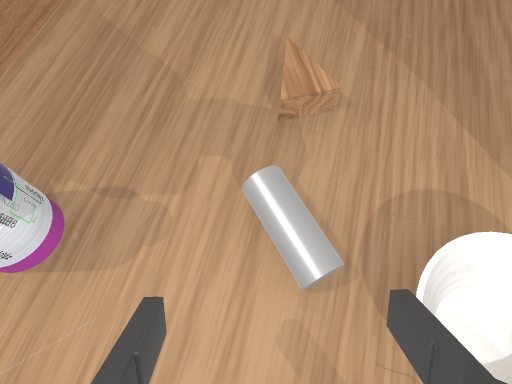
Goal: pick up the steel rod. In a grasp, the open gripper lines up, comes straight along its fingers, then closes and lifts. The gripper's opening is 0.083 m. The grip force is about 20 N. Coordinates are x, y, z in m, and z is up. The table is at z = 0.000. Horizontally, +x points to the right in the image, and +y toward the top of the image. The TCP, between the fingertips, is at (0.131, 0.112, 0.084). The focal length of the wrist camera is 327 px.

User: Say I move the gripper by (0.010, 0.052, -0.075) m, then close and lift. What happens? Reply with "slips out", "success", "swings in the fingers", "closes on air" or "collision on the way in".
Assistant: success

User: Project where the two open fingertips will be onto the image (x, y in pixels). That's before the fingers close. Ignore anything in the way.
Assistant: (218, 239) and (346, 236)

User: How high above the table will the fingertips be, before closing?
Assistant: 0.009 m

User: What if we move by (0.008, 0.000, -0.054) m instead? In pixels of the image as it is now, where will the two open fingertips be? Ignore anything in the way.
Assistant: (204, 323) and (363, 318)

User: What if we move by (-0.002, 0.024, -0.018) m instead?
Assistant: (177, 262) and (359, 257)

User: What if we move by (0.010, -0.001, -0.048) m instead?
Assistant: (207, 324) and (371, 319)

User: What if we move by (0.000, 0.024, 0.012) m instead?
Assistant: (164, 243) and (389, 237)
